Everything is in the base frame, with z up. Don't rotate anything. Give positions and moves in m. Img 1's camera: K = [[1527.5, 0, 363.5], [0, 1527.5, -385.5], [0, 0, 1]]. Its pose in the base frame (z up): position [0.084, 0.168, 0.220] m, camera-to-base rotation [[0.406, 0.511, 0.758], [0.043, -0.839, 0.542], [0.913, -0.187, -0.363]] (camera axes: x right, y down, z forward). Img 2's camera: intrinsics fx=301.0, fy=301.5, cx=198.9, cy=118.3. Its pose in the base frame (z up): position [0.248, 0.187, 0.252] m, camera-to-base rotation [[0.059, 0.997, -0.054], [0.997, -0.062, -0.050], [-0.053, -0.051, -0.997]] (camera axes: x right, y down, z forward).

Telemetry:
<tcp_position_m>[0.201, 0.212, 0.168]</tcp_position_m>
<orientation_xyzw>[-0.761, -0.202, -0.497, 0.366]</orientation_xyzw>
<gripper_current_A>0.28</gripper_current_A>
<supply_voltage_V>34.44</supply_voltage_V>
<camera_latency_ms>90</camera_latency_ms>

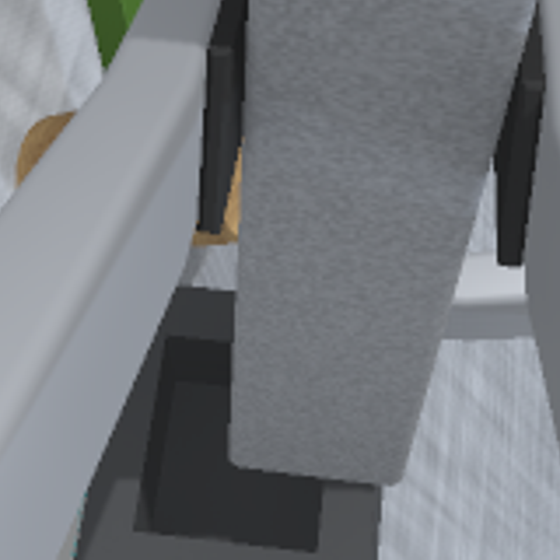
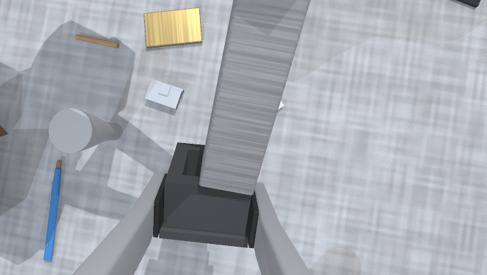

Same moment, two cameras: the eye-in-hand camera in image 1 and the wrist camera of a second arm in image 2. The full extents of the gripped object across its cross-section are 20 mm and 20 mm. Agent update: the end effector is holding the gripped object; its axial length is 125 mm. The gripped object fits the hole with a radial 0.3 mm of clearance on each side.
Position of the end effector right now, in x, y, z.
[0.201, 0.212, 0.168]

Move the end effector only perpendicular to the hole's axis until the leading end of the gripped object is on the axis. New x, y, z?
[0.196, 0.206, 0.160]

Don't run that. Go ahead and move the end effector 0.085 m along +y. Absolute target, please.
[0.201, 0.297, 0.168]
